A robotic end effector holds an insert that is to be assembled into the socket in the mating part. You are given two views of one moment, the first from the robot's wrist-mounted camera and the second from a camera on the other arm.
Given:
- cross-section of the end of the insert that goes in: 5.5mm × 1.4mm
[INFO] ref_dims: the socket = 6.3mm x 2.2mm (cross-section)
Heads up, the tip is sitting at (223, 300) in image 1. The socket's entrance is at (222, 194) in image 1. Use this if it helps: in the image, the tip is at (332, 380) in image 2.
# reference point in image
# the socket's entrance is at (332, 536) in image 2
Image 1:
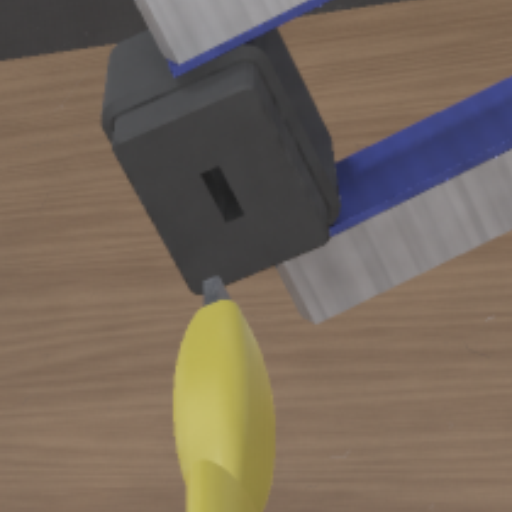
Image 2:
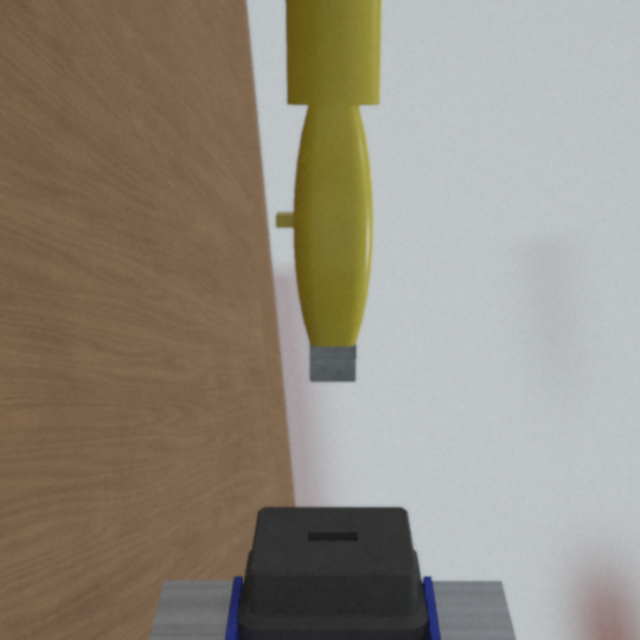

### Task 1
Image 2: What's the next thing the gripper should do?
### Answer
It's lined up and straight, so slide it straight in.
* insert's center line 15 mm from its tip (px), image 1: (224, 389)
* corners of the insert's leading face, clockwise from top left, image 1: (204, 279), (217, 273), (243, 320), (229, 326)
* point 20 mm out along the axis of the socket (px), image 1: (223, 292)
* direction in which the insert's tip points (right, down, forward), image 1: [0.00, -0.45, 0.89]
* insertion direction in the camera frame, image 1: [0.00, -0.45, 0.89]
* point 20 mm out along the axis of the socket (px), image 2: (332, 390)
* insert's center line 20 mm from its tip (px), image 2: (333, 212)
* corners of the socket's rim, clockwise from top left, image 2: (308, 532), (357, 532), (357, 541), (307, 541)
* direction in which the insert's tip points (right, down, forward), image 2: [0.00, 0.94, 0.33]
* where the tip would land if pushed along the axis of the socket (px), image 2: (332, 536)
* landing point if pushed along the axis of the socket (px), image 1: (222, 194)
